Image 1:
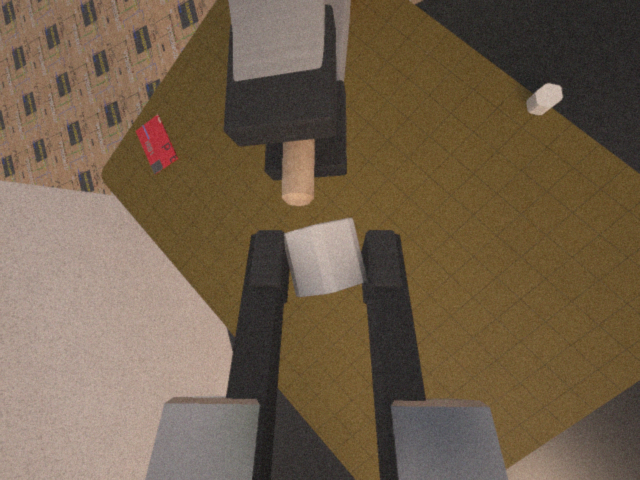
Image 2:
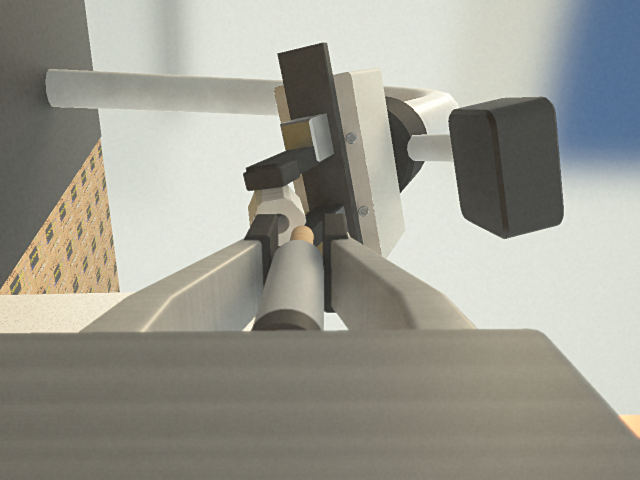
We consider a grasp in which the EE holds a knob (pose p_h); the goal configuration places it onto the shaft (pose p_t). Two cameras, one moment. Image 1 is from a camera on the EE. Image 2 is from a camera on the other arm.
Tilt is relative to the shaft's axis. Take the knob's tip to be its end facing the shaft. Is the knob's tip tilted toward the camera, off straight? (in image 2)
No.
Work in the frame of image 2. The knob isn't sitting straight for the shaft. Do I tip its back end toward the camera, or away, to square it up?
Away
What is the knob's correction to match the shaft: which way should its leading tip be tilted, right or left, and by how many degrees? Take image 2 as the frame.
Left, 12 degrees
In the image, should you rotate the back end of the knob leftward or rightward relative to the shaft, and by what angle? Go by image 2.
Rightward, 12°
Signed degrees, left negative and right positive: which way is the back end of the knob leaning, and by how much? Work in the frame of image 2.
-12°
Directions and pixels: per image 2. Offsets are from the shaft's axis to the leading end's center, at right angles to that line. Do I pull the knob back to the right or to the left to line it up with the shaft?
right
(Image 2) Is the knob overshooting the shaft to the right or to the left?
left
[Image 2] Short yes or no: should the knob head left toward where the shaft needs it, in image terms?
No
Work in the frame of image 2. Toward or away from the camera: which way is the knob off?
Toward the camera
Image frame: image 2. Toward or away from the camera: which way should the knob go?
Away from the camera
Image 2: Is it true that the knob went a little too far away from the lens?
No
